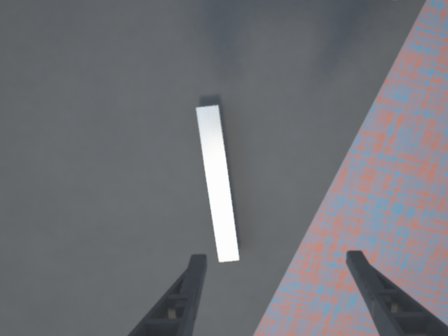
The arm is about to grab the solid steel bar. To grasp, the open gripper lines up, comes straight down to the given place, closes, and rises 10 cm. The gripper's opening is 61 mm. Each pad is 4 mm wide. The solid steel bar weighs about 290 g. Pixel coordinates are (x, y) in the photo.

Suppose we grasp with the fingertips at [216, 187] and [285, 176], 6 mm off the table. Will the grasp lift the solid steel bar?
No
